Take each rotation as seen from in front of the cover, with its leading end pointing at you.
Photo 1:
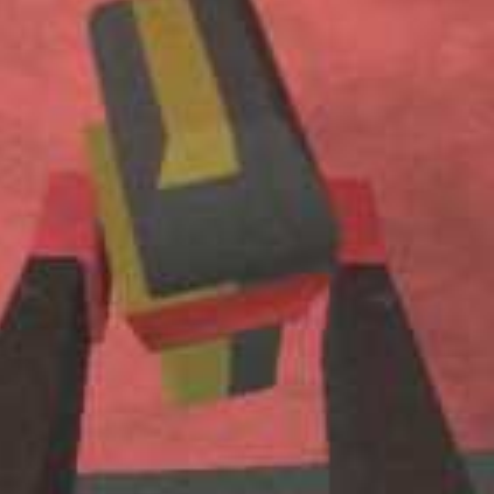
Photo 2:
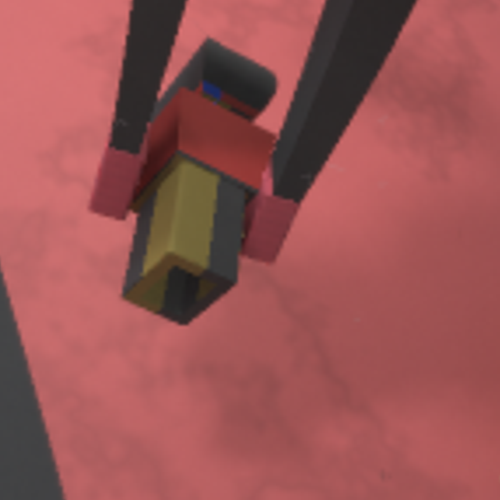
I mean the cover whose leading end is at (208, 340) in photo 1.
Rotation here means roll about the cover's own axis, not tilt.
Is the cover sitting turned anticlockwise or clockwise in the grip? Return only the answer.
clockwise

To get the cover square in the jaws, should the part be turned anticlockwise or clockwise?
anticlockwise

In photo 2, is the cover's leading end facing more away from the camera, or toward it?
toward
